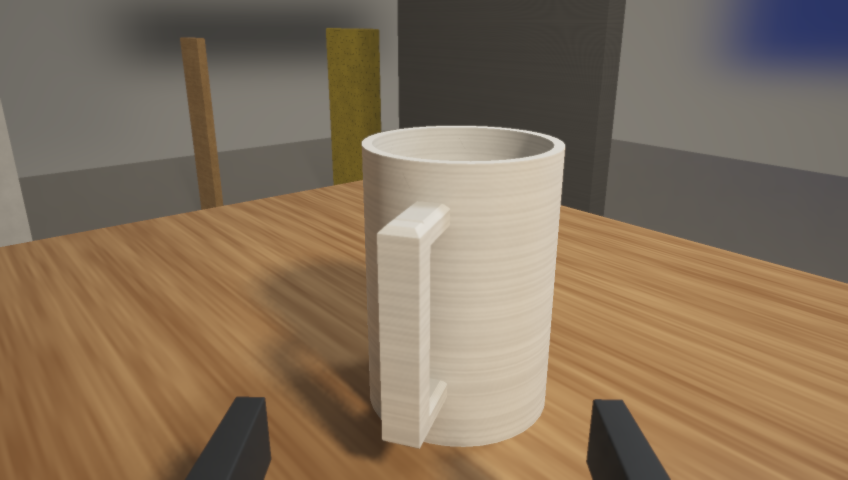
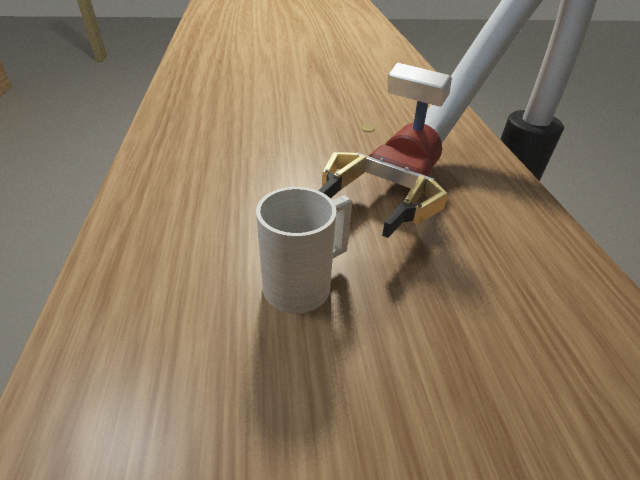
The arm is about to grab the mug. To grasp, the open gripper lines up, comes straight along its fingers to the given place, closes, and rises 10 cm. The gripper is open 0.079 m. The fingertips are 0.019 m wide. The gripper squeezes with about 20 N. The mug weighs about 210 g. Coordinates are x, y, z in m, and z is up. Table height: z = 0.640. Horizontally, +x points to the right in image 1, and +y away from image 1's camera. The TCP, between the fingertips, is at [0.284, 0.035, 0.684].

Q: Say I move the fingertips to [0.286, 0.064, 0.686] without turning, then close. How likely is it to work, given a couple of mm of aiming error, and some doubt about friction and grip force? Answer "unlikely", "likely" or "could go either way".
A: could go either way

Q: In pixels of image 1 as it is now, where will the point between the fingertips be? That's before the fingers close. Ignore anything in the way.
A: [433, 363]

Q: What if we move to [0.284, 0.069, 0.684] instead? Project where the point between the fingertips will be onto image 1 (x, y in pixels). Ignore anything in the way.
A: [427, 360]

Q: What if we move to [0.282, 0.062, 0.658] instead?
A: [419, 447]

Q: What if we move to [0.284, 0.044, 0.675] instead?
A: [428, 441]

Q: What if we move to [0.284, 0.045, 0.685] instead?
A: [428, 405]

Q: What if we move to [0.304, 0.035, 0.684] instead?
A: [508, 430]
